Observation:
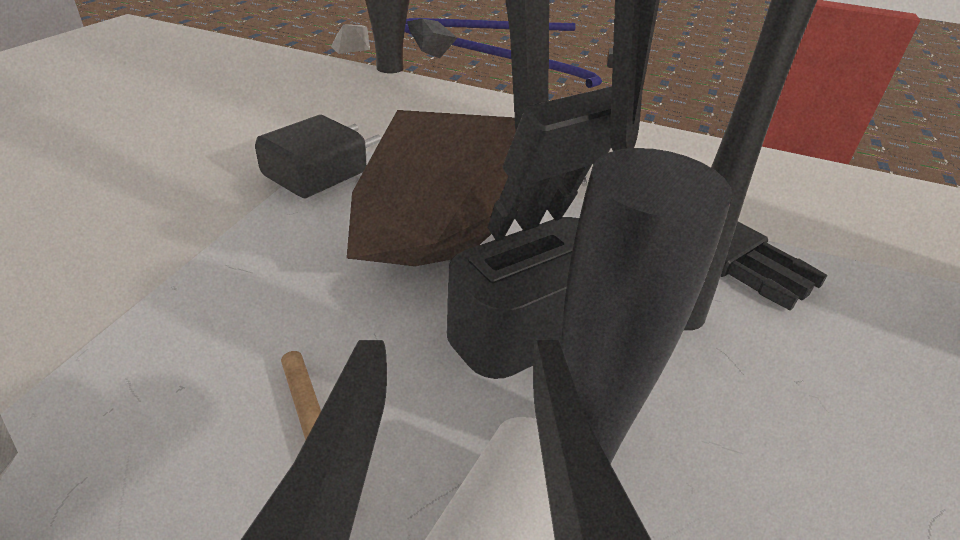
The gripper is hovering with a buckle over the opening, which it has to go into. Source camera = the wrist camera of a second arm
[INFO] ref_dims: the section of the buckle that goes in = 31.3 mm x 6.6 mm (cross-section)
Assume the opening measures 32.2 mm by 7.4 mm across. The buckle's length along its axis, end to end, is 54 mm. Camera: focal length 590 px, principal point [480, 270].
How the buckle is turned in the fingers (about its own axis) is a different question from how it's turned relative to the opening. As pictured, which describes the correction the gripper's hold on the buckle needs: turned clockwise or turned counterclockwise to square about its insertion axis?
It needs to be turned counterclockwise.
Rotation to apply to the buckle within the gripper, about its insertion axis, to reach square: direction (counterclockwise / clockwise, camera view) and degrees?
counterclockwise, 35°
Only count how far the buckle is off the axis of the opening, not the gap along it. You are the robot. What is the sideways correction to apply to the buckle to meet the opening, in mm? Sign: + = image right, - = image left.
+1.3 mm
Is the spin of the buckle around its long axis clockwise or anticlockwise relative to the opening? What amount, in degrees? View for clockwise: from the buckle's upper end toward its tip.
Clockwise, 1°
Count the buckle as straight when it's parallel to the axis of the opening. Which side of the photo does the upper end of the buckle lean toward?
The right.
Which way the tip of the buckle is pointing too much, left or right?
It points too much to the left.
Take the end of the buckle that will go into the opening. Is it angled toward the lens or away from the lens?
Away from the lens
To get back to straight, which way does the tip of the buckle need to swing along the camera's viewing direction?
Toward the camera
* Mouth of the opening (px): [525, 251]
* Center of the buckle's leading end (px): [525, 222]
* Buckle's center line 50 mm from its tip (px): [578, 114]
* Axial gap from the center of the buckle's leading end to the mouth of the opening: 12.6 mm
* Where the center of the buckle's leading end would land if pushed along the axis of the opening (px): [521, 251]
